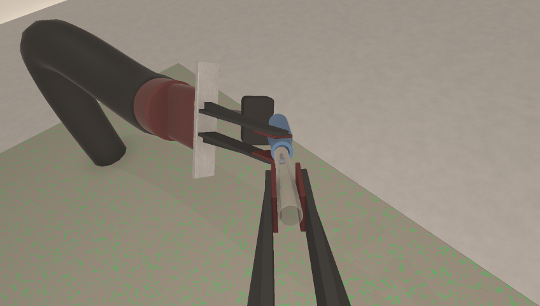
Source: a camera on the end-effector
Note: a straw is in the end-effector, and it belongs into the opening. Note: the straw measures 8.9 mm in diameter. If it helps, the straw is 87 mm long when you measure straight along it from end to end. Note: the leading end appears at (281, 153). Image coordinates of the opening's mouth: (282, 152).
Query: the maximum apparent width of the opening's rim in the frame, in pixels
15

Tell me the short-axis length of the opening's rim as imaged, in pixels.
15

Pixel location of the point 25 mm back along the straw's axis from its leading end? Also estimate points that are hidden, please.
(282, 165)

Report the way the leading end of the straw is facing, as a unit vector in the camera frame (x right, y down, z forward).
[0.00, -0.25, 0.97]

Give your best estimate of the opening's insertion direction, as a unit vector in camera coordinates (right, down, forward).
[0.00, -0.25, 0.97]

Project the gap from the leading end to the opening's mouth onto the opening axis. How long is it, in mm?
Hard to tell from nearly end-on: probably 20 to 43 mm. A side view would help.

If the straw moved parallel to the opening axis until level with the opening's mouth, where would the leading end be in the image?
(280, 145)

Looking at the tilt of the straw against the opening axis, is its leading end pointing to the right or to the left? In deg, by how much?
0.4° left

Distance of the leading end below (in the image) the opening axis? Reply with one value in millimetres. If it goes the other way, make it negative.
-5.0

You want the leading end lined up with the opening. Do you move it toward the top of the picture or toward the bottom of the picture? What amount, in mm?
5.0 mm down

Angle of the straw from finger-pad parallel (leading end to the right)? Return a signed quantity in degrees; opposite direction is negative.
-0.4
